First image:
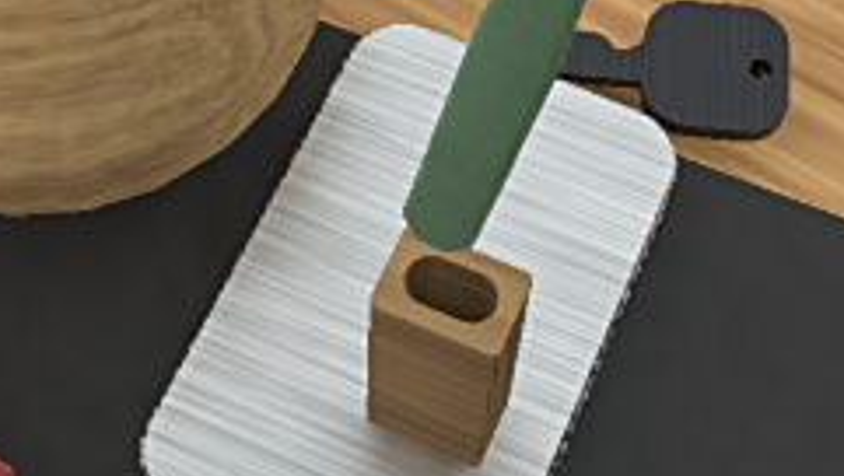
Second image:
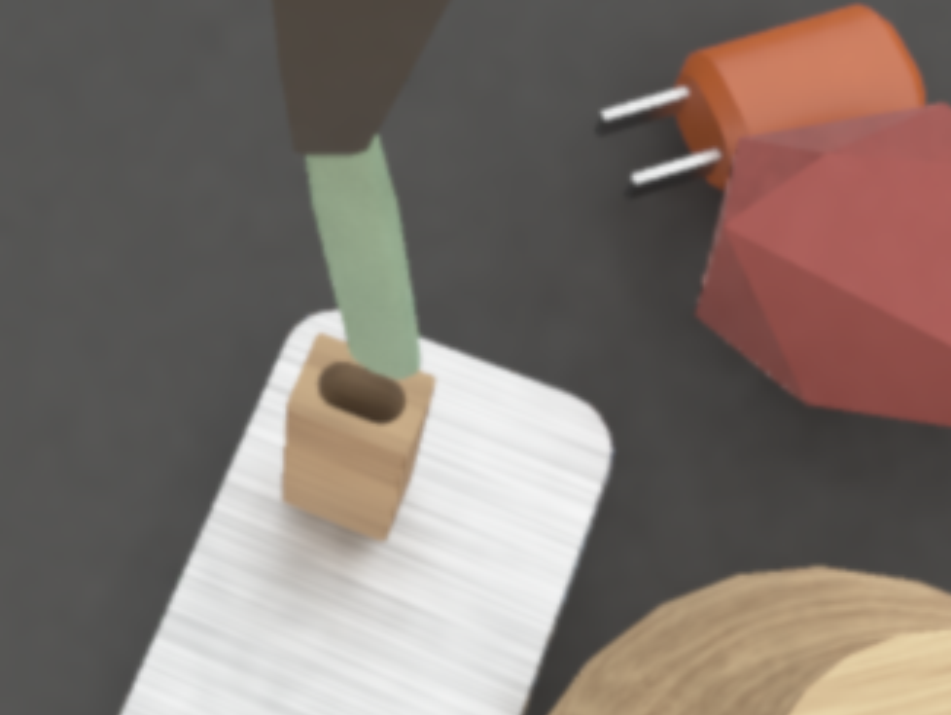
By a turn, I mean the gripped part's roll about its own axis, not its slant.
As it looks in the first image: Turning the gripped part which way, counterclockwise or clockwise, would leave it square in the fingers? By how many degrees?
25.3° counterclockwise
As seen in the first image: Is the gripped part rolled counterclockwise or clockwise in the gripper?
Clockwise
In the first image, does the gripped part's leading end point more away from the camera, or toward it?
Away
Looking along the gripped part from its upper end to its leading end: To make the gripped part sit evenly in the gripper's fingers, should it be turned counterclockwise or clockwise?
Counterclockwise
